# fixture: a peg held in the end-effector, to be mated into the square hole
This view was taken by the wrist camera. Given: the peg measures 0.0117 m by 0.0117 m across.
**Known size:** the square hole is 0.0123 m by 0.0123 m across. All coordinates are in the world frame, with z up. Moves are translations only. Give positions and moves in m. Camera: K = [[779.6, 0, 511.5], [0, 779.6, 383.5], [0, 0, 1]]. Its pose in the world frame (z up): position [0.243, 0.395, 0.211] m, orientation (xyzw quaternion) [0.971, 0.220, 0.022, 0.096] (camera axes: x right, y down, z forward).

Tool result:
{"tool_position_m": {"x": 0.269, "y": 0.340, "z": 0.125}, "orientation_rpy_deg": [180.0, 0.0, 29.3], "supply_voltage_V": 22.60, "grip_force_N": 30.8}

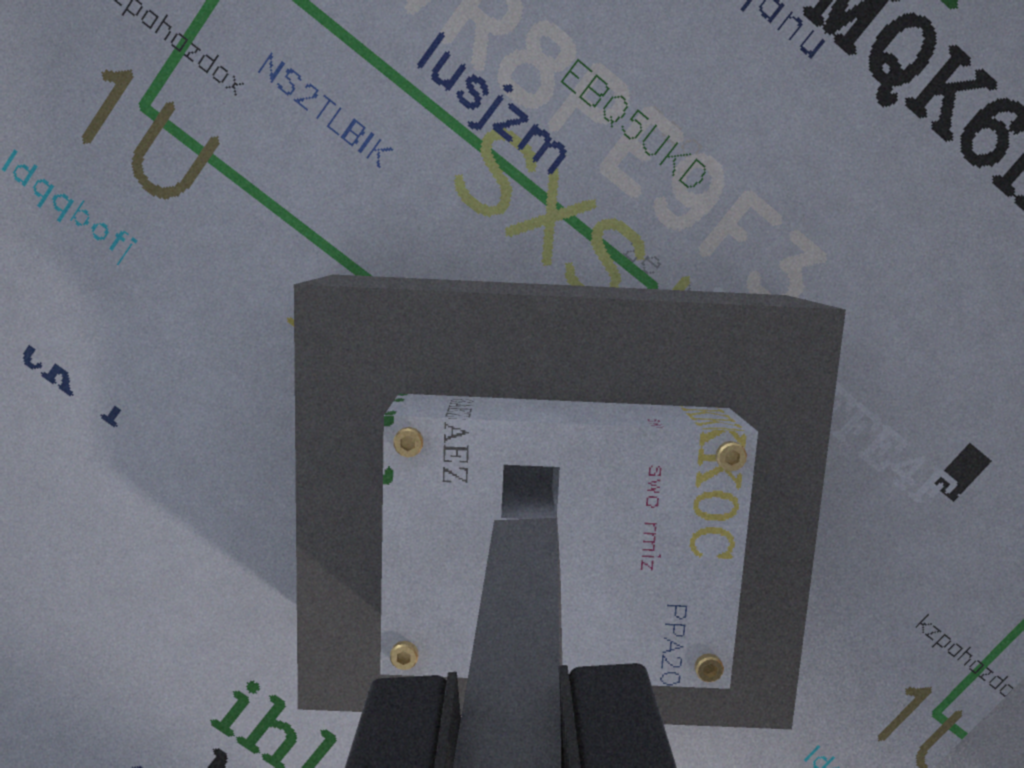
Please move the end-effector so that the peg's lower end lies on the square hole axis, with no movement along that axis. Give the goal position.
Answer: {"x": 0.269, "y": 0.342, "z": 0.125}
